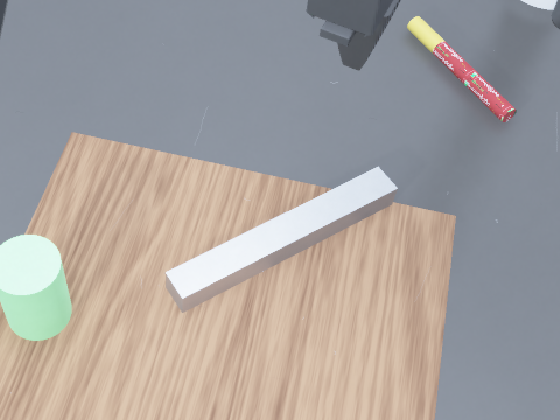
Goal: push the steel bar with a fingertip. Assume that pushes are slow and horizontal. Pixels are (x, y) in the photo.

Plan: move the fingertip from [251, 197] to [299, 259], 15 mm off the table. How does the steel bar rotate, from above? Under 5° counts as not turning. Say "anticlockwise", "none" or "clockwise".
anticlockwise
